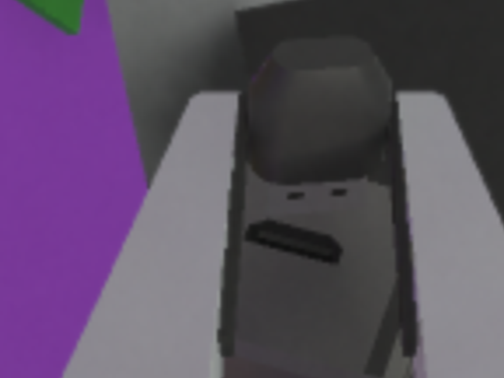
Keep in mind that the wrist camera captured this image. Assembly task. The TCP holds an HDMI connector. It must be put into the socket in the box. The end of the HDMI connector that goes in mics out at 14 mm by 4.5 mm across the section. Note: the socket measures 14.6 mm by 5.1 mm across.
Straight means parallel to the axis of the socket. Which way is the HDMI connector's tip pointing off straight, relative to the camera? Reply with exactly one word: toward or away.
toward
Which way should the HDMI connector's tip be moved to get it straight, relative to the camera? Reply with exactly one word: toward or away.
away
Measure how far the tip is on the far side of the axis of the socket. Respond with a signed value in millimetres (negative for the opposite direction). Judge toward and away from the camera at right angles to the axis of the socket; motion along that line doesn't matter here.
2.6
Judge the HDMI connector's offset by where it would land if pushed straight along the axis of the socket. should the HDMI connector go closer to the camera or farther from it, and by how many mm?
closer to the camera, 2.6 mm
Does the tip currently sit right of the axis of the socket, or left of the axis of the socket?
Right
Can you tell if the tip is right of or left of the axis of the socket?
Right
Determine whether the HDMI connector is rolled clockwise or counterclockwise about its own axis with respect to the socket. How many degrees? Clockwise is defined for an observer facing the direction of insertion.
26° counterclockwise
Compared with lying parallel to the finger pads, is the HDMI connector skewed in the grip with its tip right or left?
Left
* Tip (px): (314, 202)
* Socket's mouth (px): (294, 240)
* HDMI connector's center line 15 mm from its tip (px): (318, 131)
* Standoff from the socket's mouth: 6.3 mm
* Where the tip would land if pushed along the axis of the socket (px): (313, 226)
